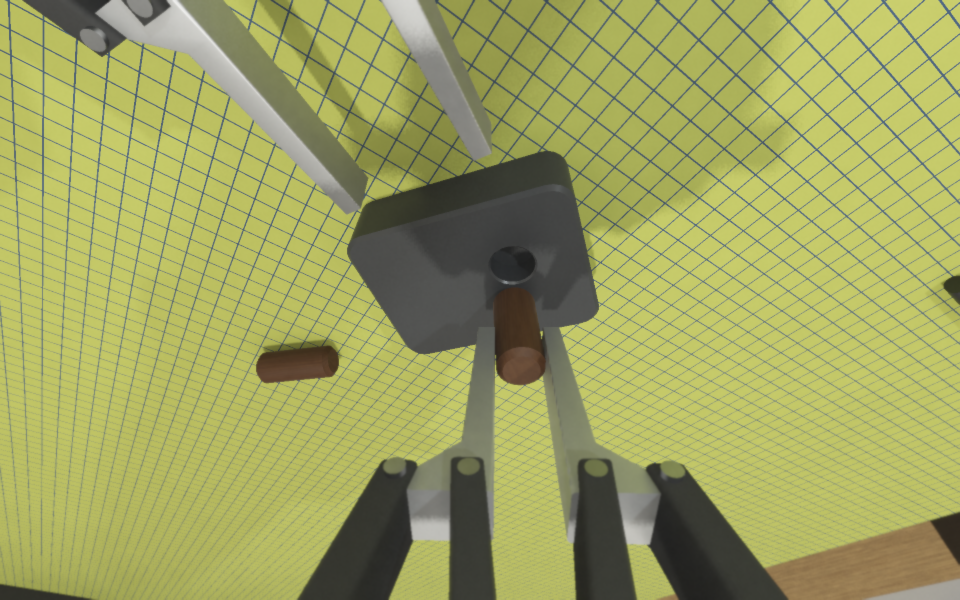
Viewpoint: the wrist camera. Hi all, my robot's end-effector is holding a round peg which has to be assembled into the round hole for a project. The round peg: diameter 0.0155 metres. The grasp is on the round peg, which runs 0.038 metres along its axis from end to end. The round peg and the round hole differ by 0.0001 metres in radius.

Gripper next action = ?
Swing the round peg's tail end 3 degrees to the left and 10 degrees away from the viewer, pivoting on its leading end. Move the round peg 16.1 mm toward the viewer. Then guide it straight in.
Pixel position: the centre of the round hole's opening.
(512, 265)
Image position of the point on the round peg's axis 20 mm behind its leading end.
(517, 335)
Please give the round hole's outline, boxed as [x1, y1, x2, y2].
[490, 247, 535, 282]
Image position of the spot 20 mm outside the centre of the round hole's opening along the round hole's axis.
(514, 305)
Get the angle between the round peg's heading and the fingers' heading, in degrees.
7
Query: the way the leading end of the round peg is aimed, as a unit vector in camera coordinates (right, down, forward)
[0.00, -0.55, 0.84]
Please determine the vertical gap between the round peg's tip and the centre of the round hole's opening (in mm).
1.5
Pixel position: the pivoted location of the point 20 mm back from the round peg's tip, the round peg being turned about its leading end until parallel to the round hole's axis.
(514, 343)
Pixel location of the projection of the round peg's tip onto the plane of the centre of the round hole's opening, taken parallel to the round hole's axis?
(513, 299)
